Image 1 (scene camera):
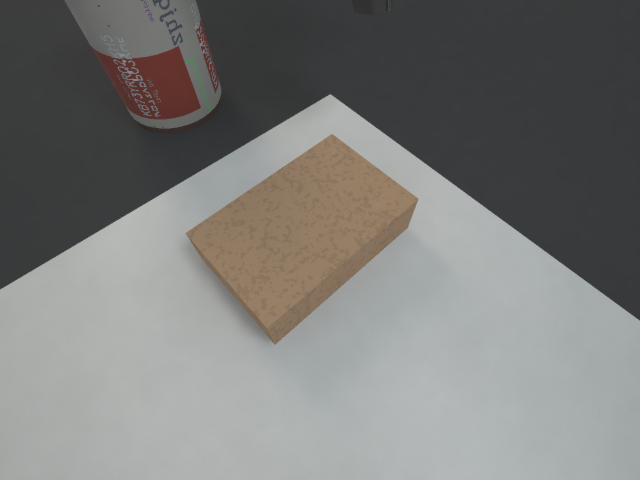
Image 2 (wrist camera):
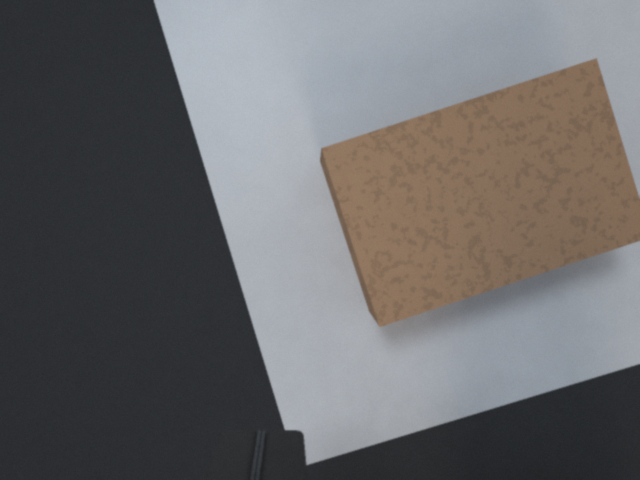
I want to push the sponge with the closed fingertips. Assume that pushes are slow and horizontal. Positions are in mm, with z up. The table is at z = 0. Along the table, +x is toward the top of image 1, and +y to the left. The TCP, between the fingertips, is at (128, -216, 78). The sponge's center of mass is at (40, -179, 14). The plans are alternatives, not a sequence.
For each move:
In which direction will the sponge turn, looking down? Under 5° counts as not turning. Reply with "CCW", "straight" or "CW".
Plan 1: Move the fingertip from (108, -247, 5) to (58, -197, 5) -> straight
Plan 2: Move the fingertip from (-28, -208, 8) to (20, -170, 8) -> CW
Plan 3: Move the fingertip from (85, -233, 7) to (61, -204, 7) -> straight
